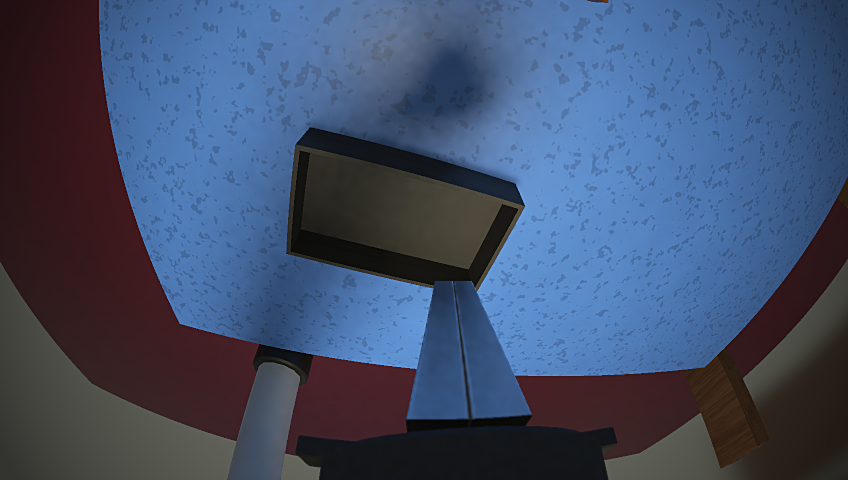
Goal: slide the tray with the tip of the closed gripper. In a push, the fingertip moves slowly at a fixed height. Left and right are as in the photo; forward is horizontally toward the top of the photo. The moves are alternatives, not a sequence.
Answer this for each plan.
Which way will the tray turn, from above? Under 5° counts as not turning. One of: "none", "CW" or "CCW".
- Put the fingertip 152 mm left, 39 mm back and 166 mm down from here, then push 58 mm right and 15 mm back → none
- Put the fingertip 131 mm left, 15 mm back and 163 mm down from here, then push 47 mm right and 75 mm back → CCW
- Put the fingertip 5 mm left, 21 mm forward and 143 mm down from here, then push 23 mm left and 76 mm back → none
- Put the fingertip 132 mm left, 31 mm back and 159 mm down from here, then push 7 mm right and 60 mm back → CCW
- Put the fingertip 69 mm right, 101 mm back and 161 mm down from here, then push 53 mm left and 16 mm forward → none
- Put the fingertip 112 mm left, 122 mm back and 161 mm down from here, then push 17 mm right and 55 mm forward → CW
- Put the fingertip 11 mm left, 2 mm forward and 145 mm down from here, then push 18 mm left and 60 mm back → none
